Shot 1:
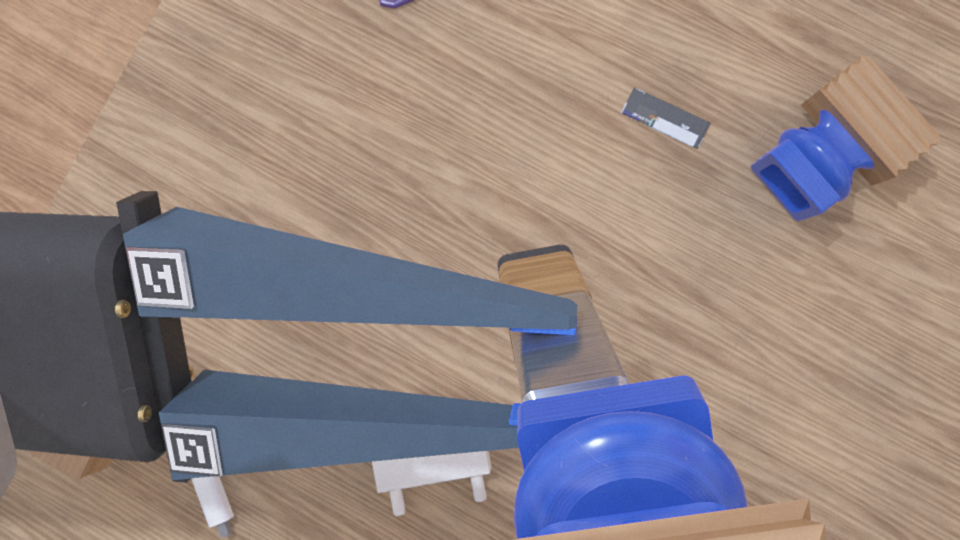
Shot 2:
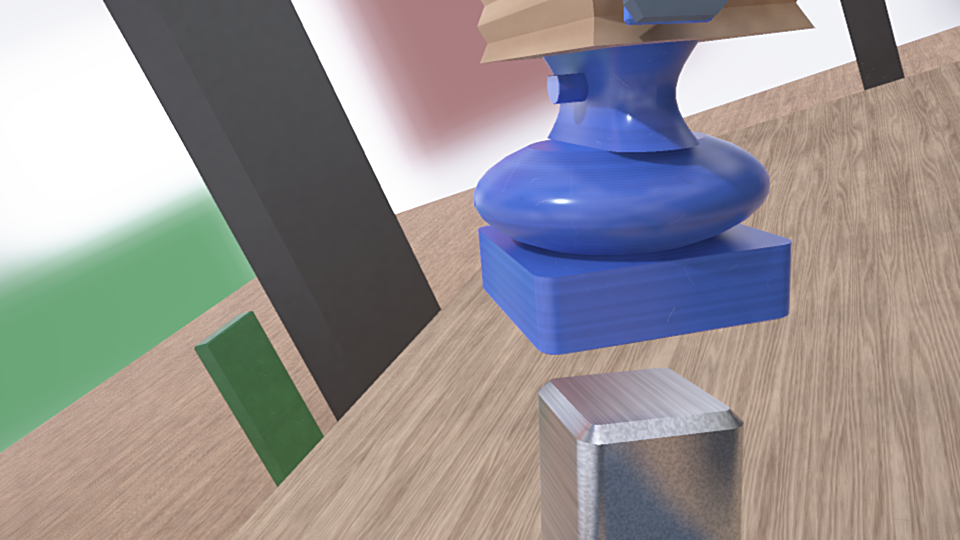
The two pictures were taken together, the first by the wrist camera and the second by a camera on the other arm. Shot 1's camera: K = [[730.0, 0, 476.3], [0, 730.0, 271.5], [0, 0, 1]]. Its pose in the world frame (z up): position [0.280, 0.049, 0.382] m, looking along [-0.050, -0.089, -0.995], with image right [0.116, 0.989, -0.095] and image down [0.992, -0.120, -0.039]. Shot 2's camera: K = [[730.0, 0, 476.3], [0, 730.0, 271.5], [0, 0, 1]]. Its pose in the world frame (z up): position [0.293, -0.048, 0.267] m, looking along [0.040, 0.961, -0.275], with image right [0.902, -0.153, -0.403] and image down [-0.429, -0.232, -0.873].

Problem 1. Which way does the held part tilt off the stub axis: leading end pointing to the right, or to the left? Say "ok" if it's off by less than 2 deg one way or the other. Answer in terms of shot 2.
ok

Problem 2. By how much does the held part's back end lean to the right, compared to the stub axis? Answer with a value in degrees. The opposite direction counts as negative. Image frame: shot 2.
-1

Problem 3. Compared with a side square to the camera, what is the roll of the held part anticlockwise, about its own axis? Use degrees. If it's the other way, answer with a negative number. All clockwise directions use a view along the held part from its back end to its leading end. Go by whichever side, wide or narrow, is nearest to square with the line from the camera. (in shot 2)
23

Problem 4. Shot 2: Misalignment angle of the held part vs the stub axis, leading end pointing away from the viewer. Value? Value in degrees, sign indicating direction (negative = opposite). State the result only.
5

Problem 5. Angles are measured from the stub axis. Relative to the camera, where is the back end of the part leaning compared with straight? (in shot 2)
Toward the camera

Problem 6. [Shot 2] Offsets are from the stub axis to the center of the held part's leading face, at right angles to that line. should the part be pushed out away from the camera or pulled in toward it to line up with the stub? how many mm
pulled in toward the camera, 5 mm

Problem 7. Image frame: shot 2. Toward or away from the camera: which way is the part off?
Away from the camera

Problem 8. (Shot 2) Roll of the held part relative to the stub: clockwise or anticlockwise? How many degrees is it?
1 deg anticlockwise

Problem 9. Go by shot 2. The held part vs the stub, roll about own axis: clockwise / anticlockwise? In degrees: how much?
1 deg anticlockwise
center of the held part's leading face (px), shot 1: (617, 465)
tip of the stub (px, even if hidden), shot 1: (583, 435)
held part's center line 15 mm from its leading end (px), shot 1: (626, 507)
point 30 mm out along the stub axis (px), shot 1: (608, 518)
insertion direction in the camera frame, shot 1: [-0.02, -0.33, 0.94]
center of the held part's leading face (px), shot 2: (619, 299)
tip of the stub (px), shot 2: (633, 393)
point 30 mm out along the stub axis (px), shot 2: (633, 201)
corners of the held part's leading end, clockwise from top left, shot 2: (479, 285), (672, 258), (798, 316), (543, 358)
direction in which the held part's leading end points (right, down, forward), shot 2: [0.08, 0.96, 0.26]
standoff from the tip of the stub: 14 mm
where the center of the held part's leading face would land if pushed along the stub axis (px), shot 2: (619, 383)
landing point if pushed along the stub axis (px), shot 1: (605, 430)

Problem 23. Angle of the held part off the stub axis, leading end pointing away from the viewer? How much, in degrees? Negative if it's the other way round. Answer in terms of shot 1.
4

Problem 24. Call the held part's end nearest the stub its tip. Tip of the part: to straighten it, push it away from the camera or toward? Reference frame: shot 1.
Toward
